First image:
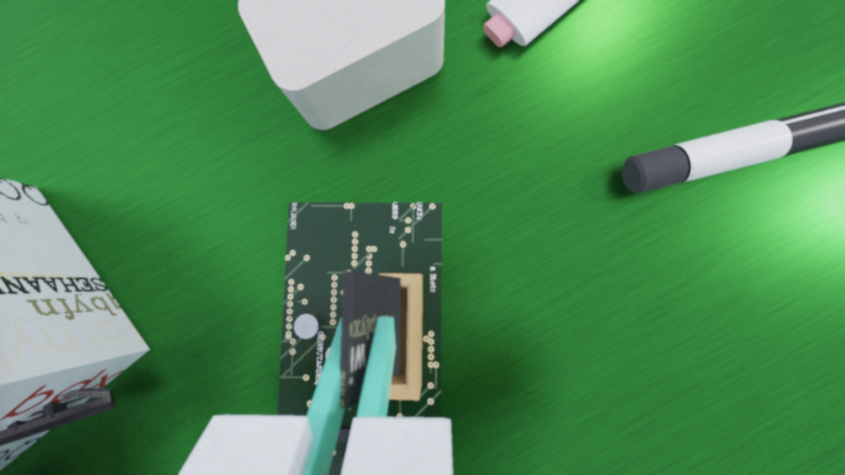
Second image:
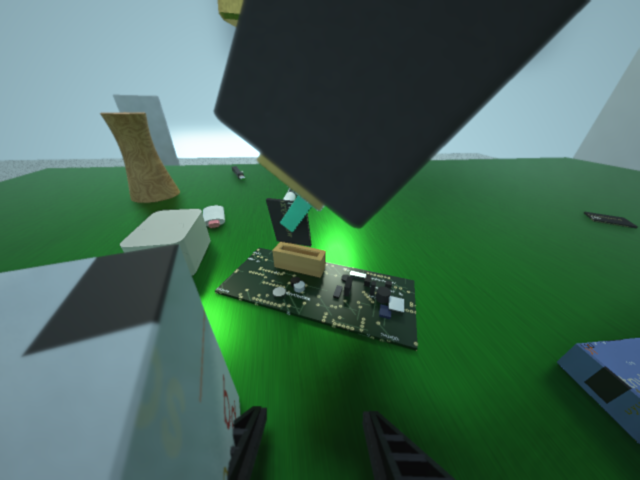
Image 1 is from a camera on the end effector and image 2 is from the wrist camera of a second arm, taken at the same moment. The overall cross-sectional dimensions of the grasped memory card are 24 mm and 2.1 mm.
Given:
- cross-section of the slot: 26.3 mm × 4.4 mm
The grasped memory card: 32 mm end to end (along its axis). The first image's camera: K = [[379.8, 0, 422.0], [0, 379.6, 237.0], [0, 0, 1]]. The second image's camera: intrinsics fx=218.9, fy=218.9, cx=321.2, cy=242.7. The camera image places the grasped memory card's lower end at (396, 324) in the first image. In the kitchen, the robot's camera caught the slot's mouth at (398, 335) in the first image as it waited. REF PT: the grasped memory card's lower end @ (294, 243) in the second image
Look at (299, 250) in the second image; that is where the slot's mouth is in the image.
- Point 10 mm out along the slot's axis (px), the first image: (394, 341)
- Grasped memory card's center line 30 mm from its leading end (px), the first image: (350, 336)
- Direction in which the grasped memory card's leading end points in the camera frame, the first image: [0.22, 0.14, 0.96]
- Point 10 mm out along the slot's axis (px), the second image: (298, 237)
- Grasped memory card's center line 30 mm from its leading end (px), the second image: (286, 203)
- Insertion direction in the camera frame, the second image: [-0.02, 0.84, 0.54]
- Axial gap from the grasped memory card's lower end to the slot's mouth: 5.0 mm
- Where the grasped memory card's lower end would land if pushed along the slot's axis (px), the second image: (294, 249)
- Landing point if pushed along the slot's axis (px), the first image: (398, 322)
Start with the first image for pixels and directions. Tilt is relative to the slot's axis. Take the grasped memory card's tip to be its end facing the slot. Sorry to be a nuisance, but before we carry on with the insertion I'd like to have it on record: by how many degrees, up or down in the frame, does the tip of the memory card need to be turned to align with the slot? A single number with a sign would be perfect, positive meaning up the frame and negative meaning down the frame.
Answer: +2°
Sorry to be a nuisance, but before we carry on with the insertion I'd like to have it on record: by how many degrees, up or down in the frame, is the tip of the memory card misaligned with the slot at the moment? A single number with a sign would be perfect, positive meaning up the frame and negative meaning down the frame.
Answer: -2°
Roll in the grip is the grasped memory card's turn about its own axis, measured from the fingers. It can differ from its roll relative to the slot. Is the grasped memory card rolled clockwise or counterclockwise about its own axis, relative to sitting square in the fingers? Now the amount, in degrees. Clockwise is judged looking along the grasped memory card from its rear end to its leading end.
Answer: 0 degrees
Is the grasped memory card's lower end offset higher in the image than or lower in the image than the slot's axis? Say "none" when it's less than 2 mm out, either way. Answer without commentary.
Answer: Higher
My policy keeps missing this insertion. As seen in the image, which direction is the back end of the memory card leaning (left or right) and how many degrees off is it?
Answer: Left, 11 degrees
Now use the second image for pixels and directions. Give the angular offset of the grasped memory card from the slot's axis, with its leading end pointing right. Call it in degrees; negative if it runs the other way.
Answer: 6
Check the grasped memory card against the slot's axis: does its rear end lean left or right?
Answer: Left
